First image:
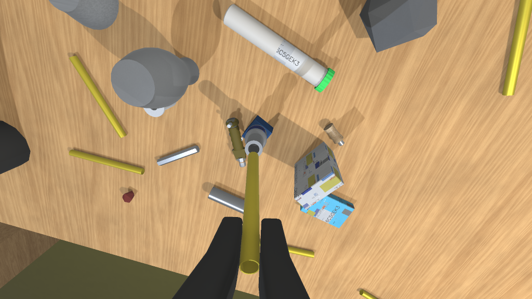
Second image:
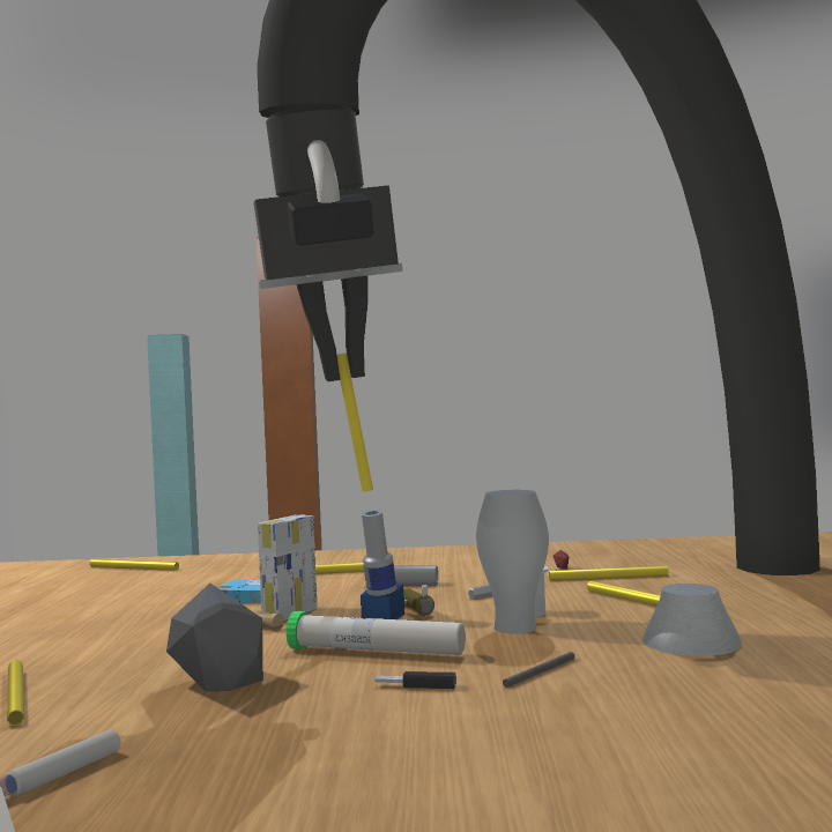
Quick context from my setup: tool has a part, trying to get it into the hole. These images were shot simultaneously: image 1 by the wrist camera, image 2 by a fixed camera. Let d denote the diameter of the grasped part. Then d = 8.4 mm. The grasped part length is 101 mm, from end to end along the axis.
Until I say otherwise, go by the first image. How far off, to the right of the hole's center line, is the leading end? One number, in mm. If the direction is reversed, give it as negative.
+0.8

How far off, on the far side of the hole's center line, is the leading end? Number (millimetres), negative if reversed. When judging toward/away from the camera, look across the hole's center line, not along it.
+1.1

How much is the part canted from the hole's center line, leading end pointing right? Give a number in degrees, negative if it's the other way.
-4

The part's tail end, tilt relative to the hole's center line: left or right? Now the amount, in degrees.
4° right

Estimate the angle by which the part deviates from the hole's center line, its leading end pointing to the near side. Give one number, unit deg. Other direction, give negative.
+8
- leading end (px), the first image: [253, 156]
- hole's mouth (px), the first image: [253, 149]
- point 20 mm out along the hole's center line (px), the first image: [252, 156]
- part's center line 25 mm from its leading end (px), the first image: [252, 172]
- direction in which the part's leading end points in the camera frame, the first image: [-0.03, -0.41, 0.91]
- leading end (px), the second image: [367, 490]
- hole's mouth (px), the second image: [371, 513]
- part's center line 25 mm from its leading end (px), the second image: [361, 457]
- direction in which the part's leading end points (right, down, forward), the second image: [0.19, 0.98, 0.05]
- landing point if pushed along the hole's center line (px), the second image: [370, 512]
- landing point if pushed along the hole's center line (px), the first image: [254, 150]
